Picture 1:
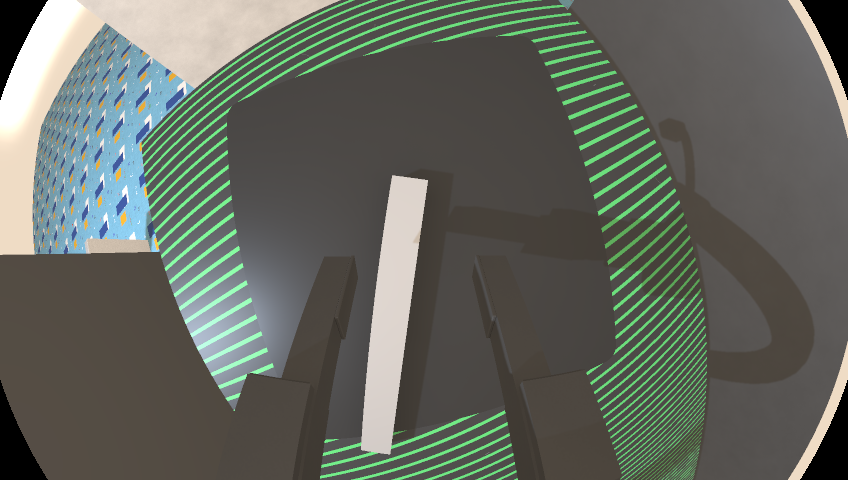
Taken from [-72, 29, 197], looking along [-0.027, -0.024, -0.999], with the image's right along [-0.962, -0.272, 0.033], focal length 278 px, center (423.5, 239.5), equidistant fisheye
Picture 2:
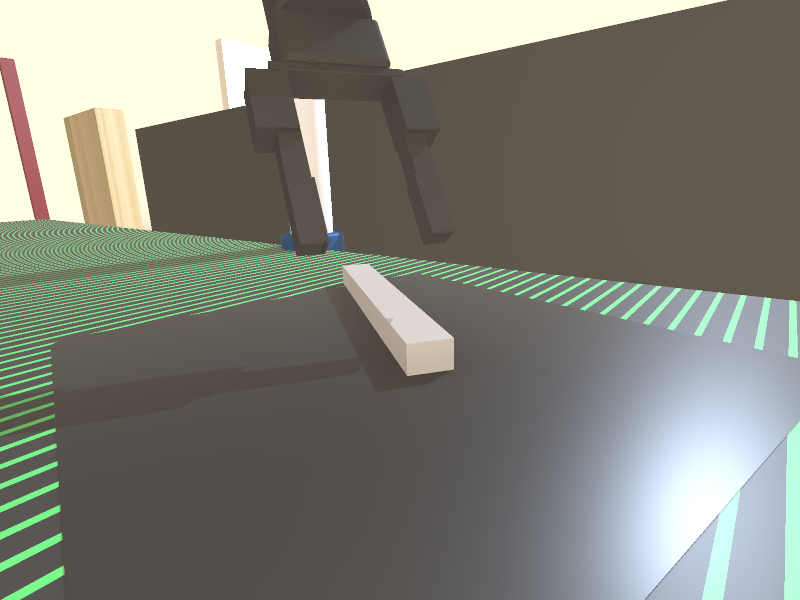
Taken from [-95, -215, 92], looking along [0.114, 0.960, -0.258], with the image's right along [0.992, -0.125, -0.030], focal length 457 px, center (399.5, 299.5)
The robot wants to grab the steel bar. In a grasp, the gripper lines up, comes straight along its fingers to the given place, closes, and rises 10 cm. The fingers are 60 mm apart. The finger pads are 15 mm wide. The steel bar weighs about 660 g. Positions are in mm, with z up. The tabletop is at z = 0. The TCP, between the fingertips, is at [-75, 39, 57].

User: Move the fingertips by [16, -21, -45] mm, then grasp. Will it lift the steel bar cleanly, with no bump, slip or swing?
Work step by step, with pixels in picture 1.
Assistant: Open fingertips: [356, 224] and [444, 224]
Their height above the table: 12 mm
Way in: clear.
The fingers overlap it by 11 mm from their tips.
Width at the pads: 26 mm
Once gripped, the pads press on it about 10° from head-on.
Weight: about 660 g
Center of mass: [389, 333]
That's more twist than the pads can resist.
Answer: No

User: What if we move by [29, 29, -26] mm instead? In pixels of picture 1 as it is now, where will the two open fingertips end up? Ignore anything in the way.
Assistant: [311, 293] and [405, 295]

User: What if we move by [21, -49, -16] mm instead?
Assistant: [352, 173] and [455, 172]

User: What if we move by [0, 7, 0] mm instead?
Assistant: [353, 279] and [469, 278]

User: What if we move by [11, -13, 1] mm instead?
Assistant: [343, 236] and [460, 235]

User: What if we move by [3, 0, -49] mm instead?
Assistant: [366, 259] and [454, 259]

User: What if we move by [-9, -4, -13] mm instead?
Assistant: [379, 262] and [485, 261]

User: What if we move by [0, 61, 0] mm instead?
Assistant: [332, 369] and [440, 372]

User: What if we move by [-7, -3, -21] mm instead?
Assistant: [377, 263] and [479, 262]
